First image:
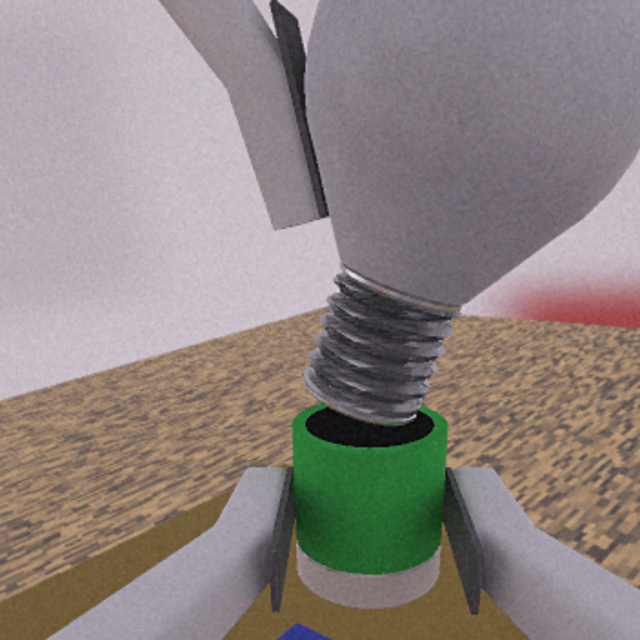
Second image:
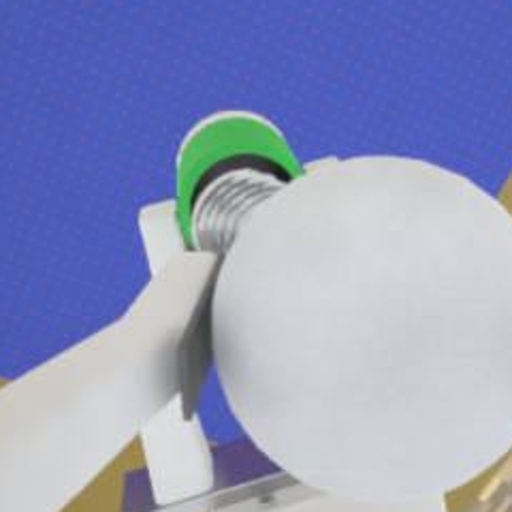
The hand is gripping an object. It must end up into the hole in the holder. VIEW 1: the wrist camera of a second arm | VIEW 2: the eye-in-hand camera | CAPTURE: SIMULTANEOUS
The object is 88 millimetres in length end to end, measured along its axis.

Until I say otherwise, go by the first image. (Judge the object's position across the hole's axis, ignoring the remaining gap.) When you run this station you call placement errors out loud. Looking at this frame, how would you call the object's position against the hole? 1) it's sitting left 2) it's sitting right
1
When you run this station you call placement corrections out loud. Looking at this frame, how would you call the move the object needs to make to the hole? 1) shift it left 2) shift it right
2
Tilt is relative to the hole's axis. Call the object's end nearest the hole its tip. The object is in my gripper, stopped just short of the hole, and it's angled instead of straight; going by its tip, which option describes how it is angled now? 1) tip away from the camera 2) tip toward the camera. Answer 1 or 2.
1
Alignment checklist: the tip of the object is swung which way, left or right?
left
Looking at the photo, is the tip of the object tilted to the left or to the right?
To the left.
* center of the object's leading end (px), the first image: x=358, y=397
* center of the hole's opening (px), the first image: x=369, y=422
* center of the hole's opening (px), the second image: x=245, y=207
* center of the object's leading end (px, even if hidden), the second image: x=239, y=218
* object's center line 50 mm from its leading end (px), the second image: x=350, y=301
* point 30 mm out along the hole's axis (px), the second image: x=258, y=255
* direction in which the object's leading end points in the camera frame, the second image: [-0.50, -0.30, 0.81]
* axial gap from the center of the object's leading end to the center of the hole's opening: 5.8 mm
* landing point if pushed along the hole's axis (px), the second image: x=237, y=210
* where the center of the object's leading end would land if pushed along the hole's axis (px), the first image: x=358, y=423
